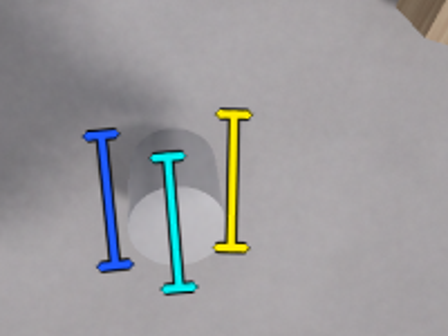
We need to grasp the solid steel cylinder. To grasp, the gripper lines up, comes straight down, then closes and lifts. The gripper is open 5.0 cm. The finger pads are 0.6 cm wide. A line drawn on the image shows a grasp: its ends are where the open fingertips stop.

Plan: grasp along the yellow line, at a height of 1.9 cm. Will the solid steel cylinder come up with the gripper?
No
